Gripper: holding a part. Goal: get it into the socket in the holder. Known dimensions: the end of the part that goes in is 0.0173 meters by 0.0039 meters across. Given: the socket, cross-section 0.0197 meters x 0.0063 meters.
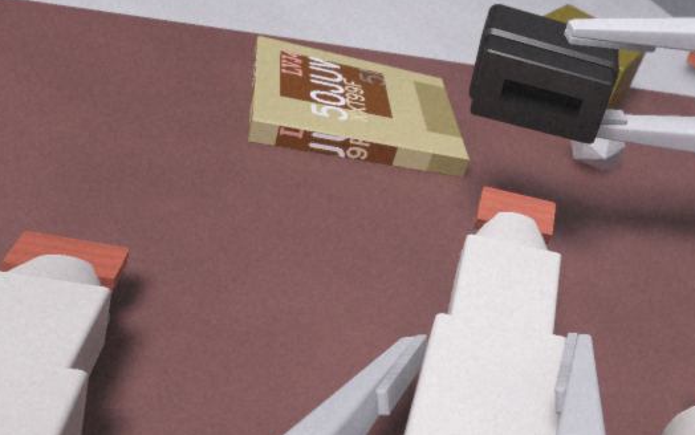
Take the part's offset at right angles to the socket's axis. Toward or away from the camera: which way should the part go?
Toward the camera
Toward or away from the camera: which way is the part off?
Away from the camera
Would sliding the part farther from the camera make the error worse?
Yes
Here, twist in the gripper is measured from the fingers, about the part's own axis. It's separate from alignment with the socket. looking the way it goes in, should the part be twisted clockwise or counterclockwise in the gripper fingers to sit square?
counterclockwise
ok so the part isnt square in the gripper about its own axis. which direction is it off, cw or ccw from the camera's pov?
cw
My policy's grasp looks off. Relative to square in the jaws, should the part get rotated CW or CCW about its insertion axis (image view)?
CCW
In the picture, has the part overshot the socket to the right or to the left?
It has overshot to the left.
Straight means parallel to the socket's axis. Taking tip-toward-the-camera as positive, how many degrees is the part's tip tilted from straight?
12 degrees
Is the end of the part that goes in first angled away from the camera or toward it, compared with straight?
toward
